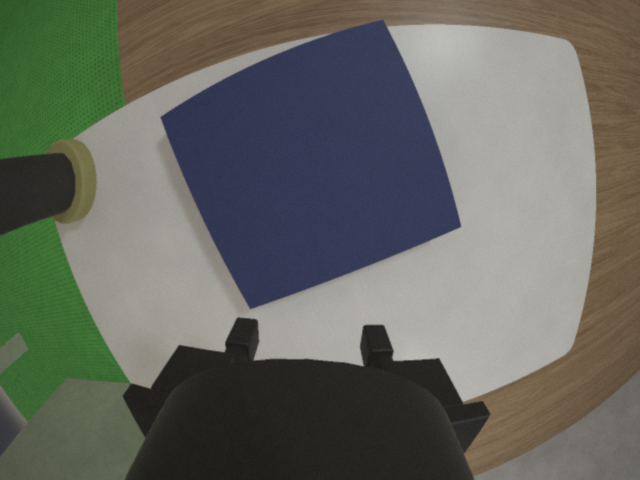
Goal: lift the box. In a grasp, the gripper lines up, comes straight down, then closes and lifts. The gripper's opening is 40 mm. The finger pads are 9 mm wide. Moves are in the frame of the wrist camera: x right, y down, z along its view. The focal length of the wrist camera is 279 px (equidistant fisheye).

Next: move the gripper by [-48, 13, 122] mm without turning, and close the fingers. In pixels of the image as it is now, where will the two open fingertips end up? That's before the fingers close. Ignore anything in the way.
[235, 297] and [281, 301]

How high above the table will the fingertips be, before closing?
20 mm

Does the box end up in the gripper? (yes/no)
no
